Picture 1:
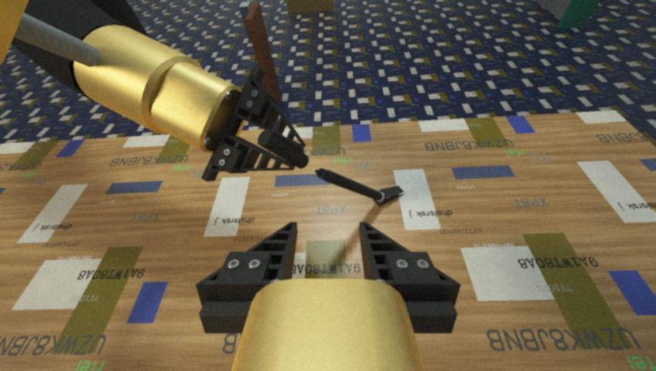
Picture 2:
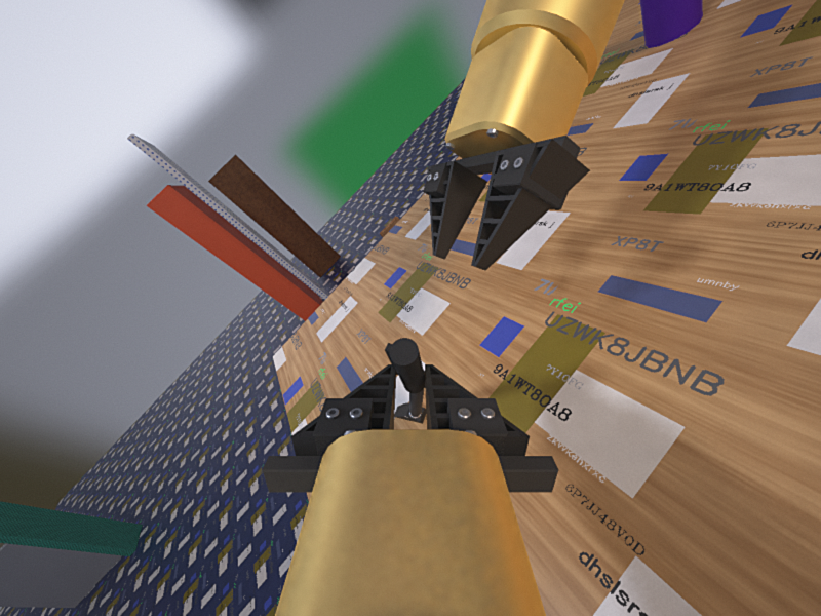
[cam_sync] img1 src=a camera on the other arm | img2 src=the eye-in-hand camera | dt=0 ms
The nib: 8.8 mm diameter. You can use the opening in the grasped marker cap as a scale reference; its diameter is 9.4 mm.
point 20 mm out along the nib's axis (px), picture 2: (419, 356)
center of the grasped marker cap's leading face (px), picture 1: (303, 161)
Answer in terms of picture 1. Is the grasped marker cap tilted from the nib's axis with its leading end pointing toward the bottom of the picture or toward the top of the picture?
down
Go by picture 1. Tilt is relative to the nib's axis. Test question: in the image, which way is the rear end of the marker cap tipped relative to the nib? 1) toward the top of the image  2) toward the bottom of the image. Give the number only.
1
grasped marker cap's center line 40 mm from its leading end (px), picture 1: (265, 138)
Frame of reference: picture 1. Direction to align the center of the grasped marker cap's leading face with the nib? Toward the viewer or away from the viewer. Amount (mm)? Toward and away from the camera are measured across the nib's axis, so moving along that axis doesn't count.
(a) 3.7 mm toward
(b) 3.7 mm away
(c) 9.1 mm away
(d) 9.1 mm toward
d
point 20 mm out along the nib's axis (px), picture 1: (298, 164)
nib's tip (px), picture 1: (316, 171)
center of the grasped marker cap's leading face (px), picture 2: (414, 382)
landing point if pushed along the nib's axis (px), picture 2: (414, 386)
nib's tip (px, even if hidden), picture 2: (418, 369)
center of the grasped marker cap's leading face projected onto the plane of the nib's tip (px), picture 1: (309, 164)
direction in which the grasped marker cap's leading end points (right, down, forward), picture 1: [0.53, 0.35, 0.77]
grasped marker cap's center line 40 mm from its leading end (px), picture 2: (404, 352)
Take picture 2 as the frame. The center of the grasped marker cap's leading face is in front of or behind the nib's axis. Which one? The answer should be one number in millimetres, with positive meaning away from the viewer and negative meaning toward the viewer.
-9.4
